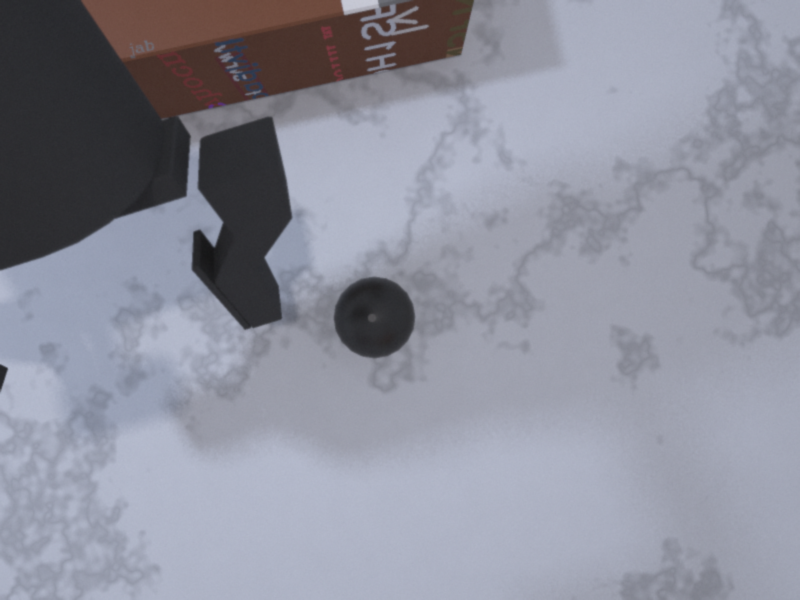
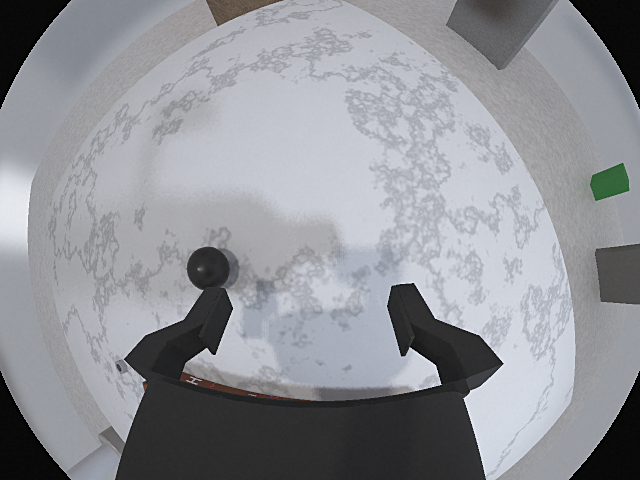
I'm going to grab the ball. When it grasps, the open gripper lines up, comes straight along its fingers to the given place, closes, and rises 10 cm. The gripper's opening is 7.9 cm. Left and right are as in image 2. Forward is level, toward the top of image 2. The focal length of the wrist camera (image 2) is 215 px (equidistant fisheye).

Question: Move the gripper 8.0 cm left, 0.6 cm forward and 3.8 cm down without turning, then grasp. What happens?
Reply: It's held firmly, and lifts cleanly.

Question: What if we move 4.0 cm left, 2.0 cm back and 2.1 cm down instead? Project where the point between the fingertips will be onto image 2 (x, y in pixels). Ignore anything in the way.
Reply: (245, 322)

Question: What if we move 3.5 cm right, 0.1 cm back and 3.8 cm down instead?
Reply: (366, 290)

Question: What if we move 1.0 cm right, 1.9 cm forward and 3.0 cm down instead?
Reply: (327, 260)

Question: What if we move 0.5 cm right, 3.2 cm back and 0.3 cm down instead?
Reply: (316, 358)

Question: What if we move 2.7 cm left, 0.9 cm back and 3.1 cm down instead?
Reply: (268, 303)

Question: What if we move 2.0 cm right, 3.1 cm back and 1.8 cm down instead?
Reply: (345, 345)

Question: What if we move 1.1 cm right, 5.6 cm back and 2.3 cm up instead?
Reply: (329, 424)
